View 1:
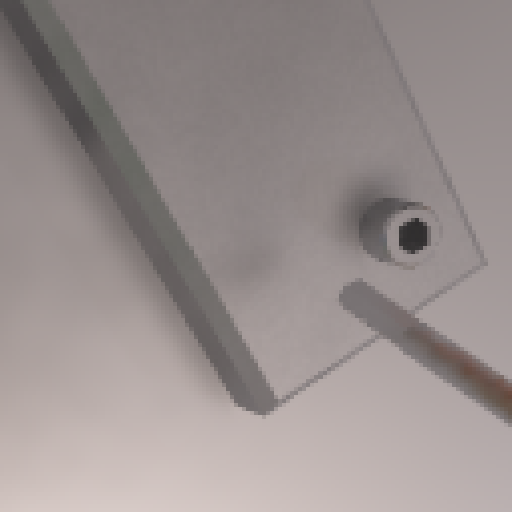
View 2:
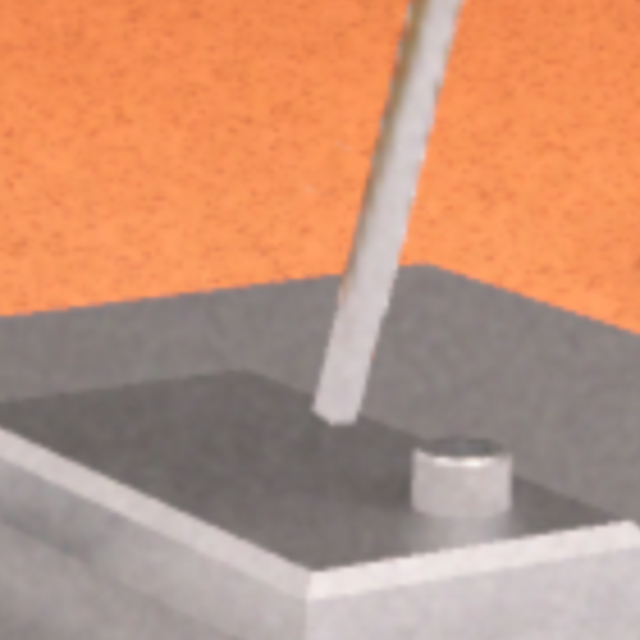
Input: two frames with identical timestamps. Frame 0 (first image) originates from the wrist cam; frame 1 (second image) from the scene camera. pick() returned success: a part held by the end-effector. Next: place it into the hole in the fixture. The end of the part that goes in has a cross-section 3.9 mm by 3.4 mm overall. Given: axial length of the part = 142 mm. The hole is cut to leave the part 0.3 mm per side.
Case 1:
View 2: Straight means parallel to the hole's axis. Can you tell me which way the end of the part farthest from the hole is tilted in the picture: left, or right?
Right
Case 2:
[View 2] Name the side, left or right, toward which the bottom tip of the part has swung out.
left
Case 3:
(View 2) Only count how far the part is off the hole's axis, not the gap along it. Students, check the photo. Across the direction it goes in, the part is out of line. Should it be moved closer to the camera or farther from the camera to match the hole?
Farther
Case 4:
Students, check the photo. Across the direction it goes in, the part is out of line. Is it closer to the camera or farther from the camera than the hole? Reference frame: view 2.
Closer
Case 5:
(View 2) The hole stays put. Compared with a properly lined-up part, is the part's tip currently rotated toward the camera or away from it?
The tip is rotated 19° away from the camera.
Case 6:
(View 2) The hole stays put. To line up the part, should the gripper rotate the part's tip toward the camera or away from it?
Rotate the tip 19° toward the camera.
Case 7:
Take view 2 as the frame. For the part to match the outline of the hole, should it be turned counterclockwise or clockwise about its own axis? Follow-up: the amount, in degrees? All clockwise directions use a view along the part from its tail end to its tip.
Unclear from this view: probably between 2 deg clockwise and 27 deg counterclockwise. A closer look or another angle would help.
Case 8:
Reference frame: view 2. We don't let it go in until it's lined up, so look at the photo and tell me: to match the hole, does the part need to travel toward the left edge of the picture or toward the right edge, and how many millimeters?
Toward the right edge, 10.2 mm
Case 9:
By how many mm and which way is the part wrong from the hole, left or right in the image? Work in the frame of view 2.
10.2 mm left
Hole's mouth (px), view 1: [414, 236]
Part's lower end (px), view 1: [350, 293]
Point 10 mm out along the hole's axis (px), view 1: [468, 250]
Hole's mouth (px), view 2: [462, 448]
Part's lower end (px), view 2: [335, 412]
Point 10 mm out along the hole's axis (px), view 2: [465, 326]
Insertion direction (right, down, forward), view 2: [0.00, 0.94, 0.35]
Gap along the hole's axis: 4.3 mm
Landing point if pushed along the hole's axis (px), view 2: [334, 465]
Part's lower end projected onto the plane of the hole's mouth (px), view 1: [327, 285]
